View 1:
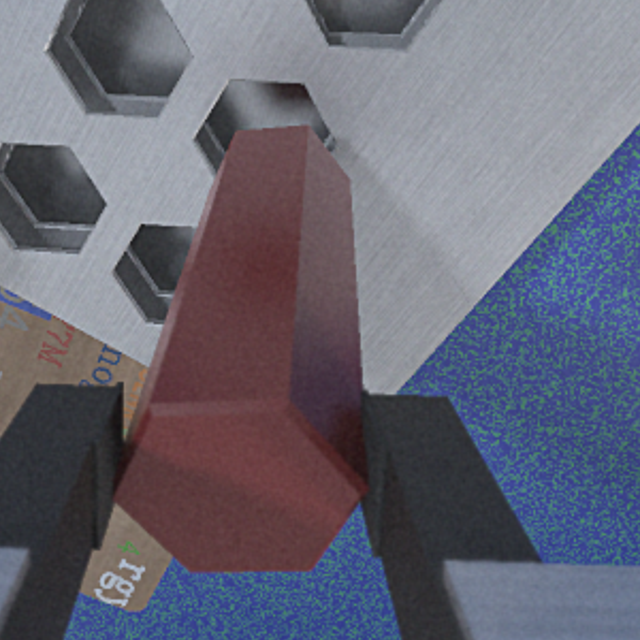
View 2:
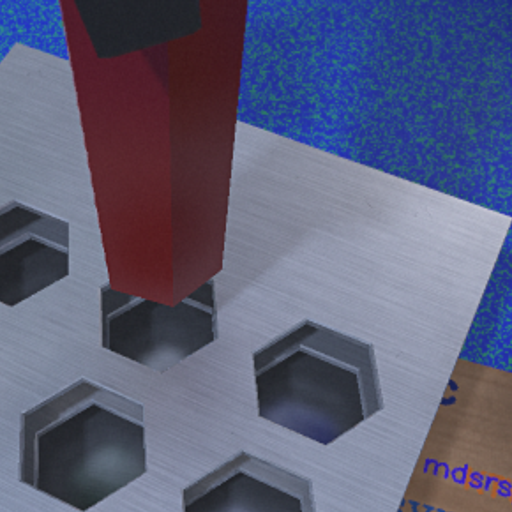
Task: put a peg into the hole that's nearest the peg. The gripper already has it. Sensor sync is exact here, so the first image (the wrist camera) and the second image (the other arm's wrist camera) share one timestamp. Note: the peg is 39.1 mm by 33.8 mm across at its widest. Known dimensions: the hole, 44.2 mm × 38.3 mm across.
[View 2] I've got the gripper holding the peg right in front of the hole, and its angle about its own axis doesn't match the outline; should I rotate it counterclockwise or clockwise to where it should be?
Rotate it 8° clockwise.
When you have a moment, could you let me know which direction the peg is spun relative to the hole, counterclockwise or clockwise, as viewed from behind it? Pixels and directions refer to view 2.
Counterclockwise
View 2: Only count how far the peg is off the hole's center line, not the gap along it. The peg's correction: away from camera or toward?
Toward the camera.
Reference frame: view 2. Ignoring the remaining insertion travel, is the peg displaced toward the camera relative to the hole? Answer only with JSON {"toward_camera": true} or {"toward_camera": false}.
{"toward_camera": false}
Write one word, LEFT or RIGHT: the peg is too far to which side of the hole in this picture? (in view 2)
RIGHT
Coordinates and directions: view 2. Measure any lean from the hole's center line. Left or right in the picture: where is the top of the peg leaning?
Right
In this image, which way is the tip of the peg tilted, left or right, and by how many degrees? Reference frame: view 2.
Left, 2 degrees
